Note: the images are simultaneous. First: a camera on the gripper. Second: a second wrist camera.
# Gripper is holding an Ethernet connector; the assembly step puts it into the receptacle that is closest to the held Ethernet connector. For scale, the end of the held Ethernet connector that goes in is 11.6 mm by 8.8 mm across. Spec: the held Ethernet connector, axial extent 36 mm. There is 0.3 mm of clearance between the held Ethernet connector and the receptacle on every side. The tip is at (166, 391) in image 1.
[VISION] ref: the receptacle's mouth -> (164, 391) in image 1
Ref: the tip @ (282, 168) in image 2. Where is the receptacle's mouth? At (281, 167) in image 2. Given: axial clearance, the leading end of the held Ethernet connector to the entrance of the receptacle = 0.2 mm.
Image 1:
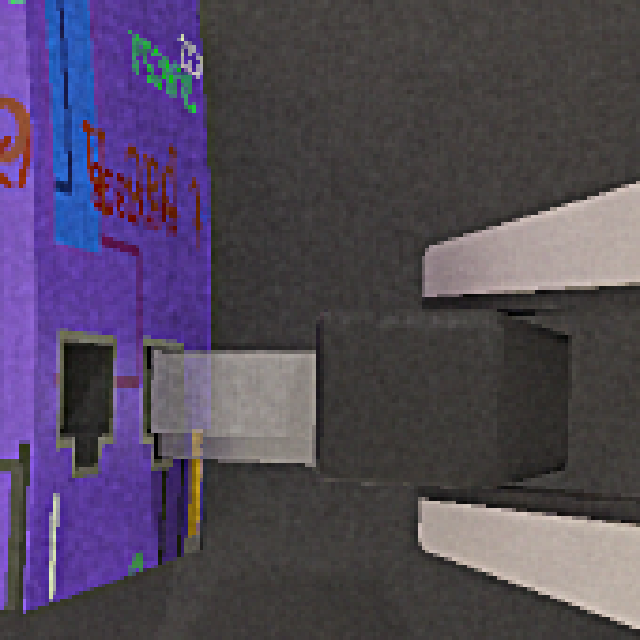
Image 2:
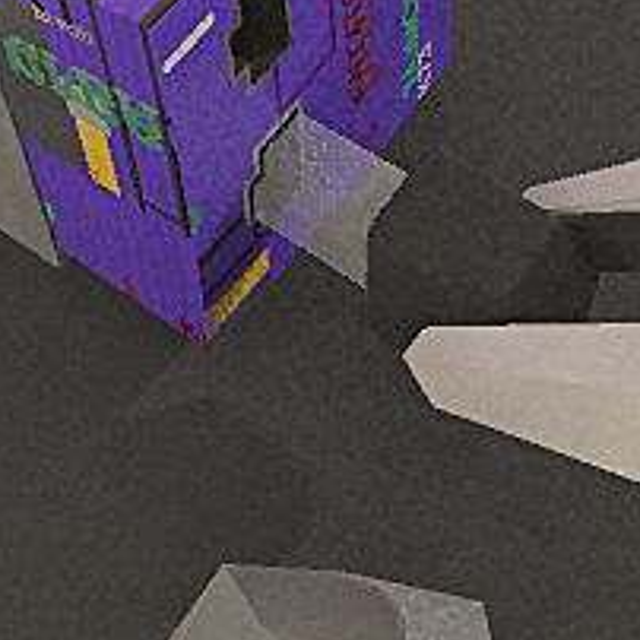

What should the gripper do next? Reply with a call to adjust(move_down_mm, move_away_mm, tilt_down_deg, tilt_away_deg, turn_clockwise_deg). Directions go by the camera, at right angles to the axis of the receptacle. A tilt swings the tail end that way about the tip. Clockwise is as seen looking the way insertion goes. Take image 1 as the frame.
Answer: adjust(0.0, 0.0, 0, -1, 0)
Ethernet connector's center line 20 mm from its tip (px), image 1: (388, 397)
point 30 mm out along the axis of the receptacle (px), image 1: (500, 399)
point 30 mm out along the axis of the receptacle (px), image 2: (517, 313)
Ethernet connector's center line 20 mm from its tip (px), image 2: (437, 263)
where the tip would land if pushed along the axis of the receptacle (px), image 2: (281, 167)
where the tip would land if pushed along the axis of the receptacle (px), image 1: (164, 391)
